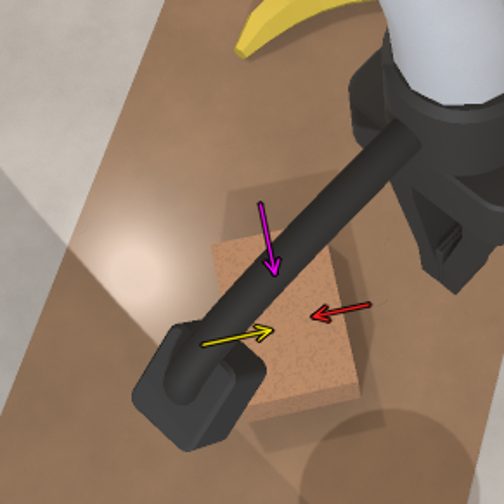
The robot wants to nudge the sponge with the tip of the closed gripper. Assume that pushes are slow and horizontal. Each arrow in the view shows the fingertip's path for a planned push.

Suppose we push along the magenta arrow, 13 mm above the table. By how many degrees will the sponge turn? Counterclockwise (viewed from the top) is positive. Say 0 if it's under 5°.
0
